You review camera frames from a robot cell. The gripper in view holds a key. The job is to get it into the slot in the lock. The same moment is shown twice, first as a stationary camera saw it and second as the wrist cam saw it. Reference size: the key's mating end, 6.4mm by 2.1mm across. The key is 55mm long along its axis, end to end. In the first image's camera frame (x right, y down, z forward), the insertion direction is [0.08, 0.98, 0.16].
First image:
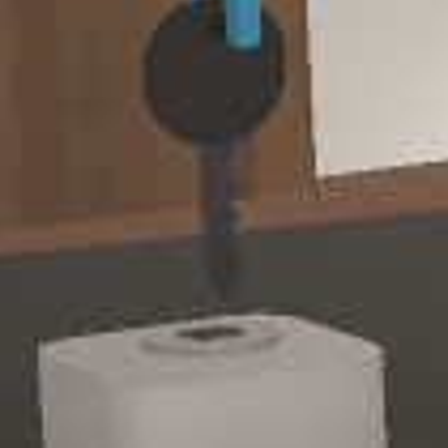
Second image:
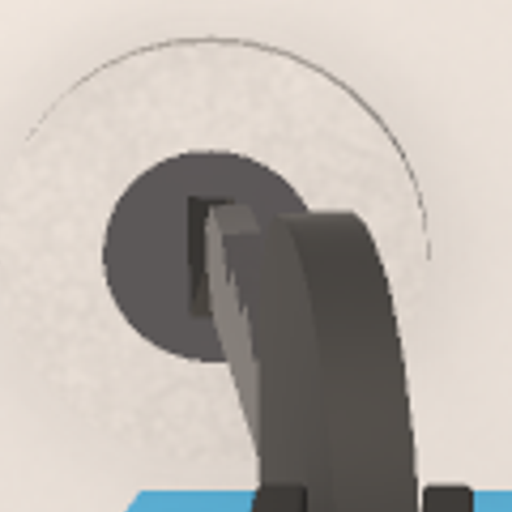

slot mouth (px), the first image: (211,333)
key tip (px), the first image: (224,297)
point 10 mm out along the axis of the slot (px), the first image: (207,277)
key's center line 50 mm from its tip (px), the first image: (213,25)
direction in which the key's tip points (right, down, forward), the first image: [0.08, 0.94, 0.34]
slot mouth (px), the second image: (211,257)
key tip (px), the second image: (224,243)
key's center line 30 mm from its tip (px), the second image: (294,436)
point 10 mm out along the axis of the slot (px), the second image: (197,301)
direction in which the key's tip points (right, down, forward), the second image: [-0.17, -0.33, 0.93]
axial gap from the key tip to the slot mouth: 6 mm
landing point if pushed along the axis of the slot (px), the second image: (232,217)
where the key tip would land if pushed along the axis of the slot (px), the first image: (226,332)
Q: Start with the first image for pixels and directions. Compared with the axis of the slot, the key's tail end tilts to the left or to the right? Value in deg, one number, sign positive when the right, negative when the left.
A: 1
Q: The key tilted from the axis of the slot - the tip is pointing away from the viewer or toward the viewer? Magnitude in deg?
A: away, 11 deg
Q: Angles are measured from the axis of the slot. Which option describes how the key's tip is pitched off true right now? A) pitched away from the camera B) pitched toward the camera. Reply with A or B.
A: A
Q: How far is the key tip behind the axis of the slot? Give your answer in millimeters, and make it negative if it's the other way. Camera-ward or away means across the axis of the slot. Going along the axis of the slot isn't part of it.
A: 0
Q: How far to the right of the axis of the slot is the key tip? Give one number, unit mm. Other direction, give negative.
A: 3
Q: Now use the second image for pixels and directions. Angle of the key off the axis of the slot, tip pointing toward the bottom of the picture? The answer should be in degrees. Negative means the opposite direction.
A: -4
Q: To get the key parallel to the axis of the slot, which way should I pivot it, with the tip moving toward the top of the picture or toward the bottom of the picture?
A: down
